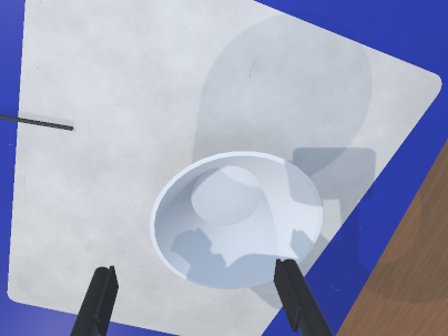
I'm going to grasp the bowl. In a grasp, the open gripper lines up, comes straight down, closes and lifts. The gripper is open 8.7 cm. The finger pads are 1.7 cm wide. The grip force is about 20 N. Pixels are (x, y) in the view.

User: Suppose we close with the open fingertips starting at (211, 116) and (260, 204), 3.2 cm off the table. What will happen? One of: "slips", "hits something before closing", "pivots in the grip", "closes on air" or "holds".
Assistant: pivots in the grip
